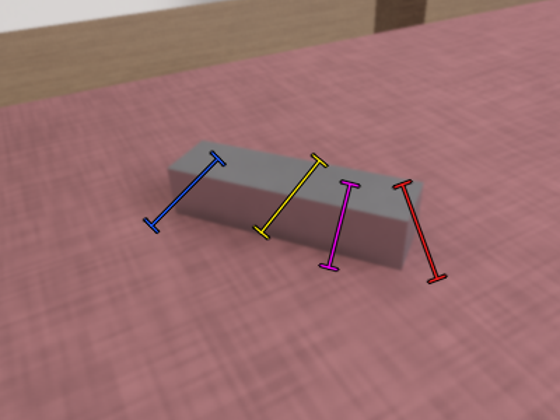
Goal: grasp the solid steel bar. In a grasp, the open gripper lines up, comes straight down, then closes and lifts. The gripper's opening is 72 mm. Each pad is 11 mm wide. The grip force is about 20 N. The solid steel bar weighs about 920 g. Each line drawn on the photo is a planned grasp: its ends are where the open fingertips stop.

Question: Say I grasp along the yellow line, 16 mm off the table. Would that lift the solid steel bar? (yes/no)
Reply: yes
